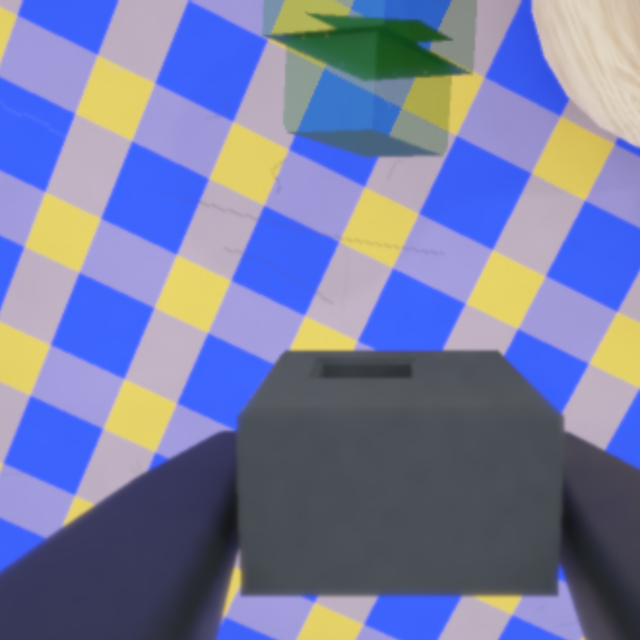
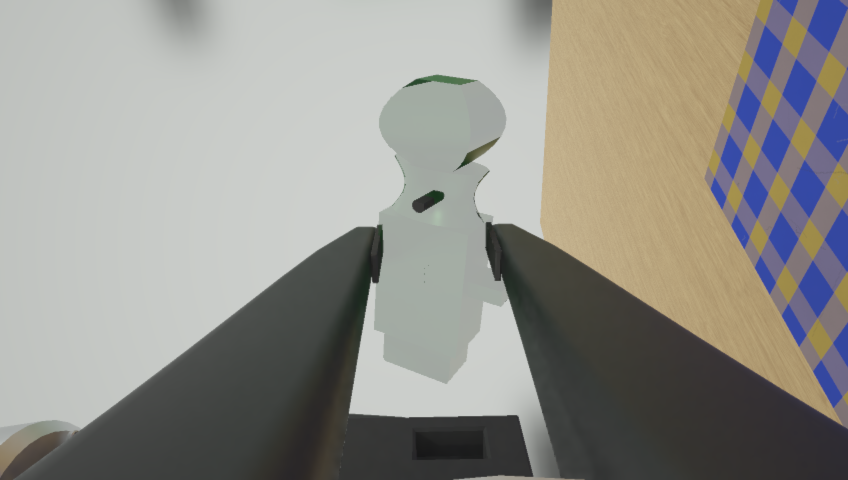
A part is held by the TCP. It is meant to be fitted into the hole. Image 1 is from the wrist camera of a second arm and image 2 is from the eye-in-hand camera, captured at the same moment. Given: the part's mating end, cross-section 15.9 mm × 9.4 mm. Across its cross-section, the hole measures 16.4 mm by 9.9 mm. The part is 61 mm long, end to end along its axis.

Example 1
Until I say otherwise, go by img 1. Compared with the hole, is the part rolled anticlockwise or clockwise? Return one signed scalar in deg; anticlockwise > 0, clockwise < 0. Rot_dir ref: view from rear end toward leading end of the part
-28
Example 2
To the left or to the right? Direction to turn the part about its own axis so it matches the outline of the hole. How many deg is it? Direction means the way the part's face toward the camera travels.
28° right
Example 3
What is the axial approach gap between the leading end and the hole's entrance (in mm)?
22.2
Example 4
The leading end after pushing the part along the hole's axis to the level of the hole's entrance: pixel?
[368, 373]
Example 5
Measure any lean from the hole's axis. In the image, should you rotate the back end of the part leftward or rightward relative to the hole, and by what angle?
Leftward, 3°
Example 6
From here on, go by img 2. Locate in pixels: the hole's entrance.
[450, 442]
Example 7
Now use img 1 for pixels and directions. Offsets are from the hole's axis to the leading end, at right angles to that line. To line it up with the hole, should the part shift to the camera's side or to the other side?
the other side
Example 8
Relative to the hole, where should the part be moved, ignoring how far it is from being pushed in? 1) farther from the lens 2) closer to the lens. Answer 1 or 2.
1
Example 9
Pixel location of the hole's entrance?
[366, 367]
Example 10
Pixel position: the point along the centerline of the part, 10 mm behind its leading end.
[373, 36]
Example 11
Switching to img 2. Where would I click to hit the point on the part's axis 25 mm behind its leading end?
[433, 260]
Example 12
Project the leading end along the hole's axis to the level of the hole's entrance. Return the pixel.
[426, 443]
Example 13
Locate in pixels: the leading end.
[424, 362]
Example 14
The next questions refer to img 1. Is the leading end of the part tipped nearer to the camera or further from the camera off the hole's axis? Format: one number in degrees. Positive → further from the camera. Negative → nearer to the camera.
-5
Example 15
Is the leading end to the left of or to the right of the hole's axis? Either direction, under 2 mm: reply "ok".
ok
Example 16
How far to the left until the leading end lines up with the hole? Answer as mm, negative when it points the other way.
0.2
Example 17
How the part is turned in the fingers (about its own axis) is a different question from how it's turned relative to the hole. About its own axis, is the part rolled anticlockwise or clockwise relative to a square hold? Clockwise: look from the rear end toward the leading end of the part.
Clockwise
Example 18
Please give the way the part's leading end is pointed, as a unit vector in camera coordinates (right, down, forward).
[-0.05, 0.99, 0.12]
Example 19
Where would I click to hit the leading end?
[368, 144]
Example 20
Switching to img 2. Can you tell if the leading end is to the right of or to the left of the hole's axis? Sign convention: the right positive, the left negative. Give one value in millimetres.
-5.6
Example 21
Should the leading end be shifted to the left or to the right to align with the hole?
Right
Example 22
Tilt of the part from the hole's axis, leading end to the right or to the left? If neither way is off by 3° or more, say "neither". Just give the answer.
Left
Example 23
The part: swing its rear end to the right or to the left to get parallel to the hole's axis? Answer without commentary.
Left
